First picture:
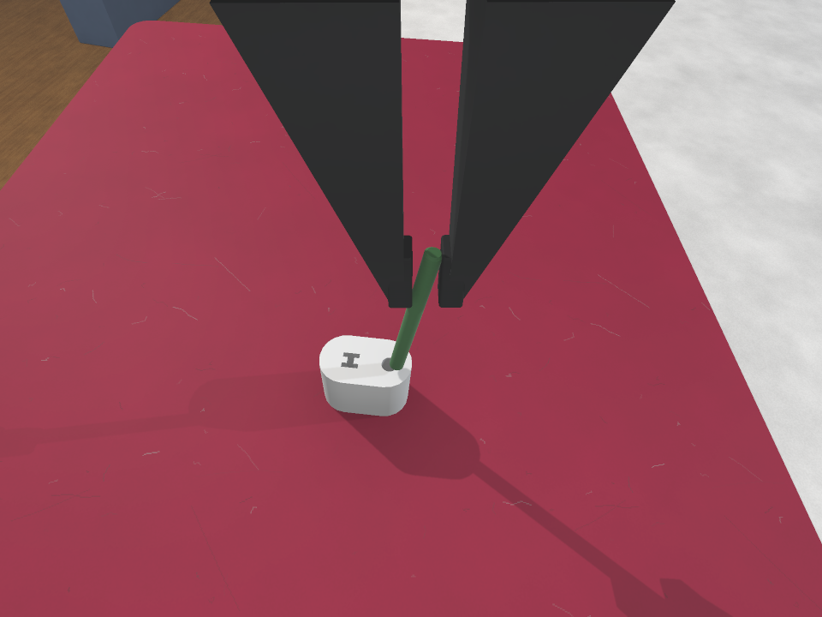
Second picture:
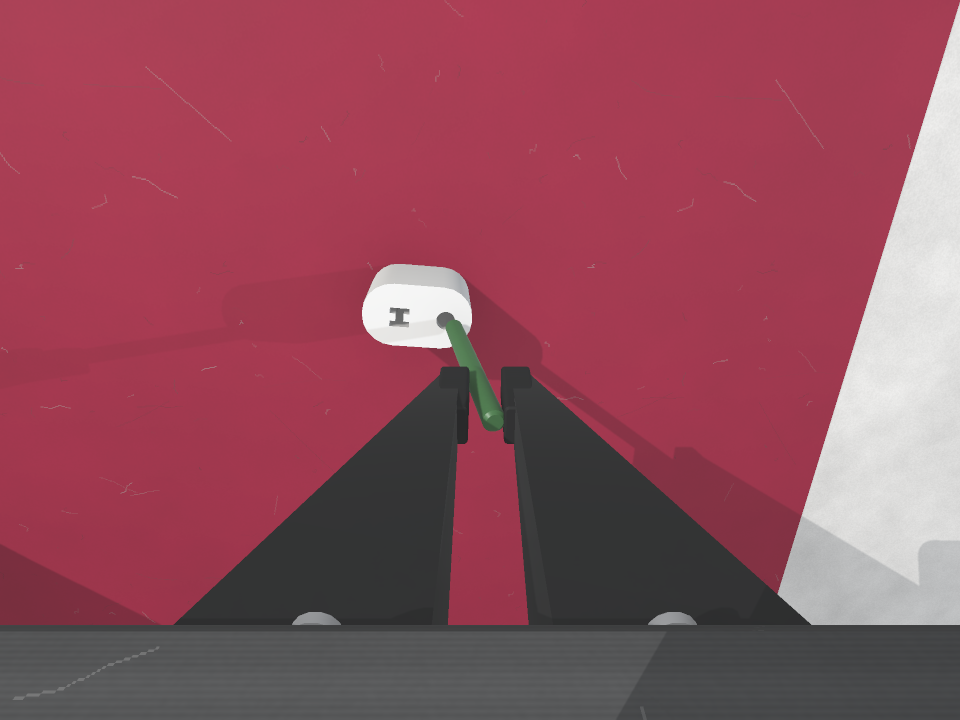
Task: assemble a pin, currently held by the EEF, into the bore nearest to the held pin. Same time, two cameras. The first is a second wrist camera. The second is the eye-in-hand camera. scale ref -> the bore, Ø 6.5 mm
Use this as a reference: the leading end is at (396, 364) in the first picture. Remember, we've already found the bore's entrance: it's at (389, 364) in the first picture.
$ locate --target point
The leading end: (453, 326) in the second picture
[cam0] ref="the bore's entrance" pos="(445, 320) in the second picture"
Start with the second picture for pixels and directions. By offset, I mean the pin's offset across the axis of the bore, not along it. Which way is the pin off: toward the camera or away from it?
Away from the camera, 1.5 mm.
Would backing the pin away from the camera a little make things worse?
Yes
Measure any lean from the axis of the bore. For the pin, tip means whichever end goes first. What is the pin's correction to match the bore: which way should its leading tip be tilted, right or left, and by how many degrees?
Right, 7.2 degrees
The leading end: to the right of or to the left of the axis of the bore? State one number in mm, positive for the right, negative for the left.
2.7
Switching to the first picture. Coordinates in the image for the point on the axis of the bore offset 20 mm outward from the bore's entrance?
(391, 338)
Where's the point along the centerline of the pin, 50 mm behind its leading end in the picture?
(422, 288)
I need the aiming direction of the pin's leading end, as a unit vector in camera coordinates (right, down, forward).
[-0.19, 0.58, 0.79]
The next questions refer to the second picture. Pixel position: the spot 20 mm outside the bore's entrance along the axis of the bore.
(446, 342)
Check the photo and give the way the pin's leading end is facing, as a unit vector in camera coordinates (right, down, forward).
[-0.19, -0.39, 0.90]
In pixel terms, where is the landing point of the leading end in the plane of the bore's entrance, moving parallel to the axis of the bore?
(453, 324)
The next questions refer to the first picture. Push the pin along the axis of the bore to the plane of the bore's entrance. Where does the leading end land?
(396, 367)
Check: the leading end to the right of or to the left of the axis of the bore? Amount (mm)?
right, 2.8 mm
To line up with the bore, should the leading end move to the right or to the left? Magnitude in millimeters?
left, 2.8 mm
